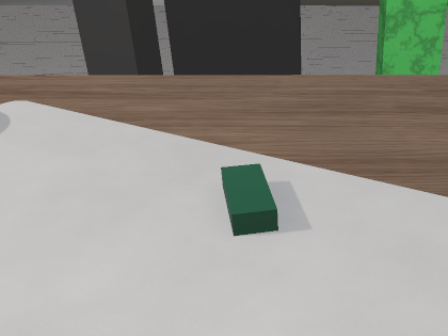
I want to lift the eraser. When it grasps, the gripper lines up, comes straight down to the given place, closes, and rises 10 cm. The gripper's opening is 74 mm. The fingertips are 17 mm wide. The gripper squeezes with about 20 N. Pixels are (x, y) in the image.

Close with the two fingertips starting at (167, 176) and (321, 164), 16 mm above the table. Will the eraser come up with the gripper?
No.
